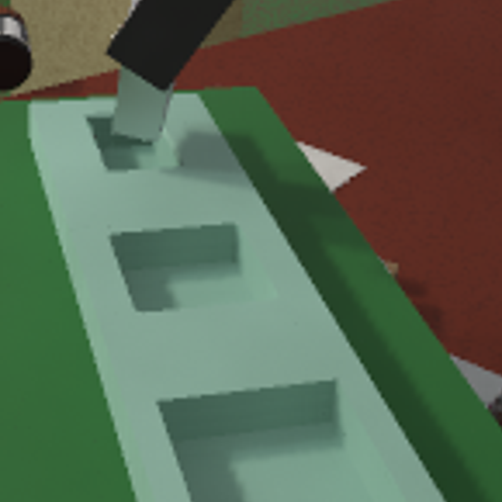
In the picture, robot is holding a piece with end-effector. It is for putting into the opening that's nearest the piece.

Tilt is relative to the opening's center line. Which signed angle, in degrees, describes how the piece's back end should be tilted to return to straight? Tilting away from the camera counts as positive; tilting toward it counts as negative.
+8°

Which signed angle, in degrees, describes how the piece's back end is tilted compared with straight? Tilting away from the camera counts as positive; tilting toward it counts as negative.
-8°

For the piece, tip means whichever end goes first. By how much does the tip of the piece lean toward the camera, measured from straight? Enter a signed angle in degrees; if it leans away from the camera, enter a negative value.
-8°

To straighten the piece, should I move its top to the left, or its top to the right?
Top to the left

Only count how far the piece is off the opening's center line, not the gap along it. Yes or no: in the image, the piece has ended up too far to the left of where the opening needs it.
No

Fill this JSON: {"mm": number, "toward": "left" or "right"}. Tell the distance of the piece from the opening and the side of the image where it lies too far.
{"mm": 2.6, "toward": "right"}

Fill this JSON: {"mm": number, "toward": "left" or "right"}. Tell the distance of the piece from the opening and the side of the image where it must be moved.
{"mm": 2.6, "toward": "left"}

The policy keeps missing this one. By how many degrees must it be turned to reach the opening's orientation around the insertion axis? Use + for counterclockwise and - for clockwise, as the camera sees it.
21°

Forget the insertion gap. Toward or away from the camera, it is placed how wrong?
Too much toward the camera

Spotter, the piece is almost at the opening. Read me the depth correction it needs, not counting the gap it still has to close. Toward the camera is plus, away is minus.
-3.6 mm

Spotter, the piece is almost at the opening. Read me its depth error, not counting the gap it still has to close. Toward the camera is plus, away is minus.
+3.6 mm
